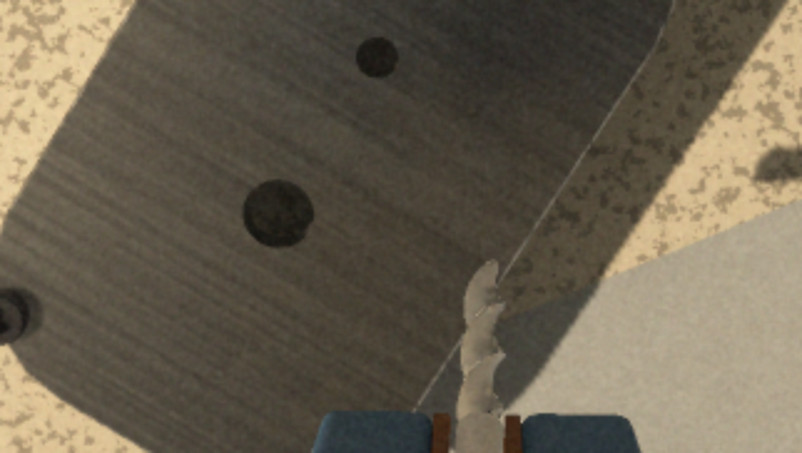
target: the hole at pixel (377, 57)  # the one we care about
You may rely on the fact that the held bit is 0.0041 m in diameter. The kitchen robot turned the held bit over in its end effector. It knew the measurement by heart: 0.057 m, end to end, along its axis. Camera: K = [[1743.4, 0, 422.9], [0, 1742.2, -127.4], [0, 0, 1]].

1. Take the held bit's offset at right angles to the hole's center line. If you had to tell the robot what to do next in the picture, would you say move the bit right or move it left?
I'd say move it left.
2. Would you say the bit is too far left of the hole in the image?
No
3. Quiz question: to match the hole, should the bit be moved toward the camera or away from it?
Toward it
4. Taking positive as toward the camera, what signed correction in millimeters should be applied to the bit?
+17.9 mm
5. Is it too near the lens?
No
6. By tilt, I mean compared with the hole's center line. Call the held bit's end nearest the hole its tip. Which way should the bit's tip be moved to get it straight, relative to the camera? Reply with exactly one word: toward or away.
away
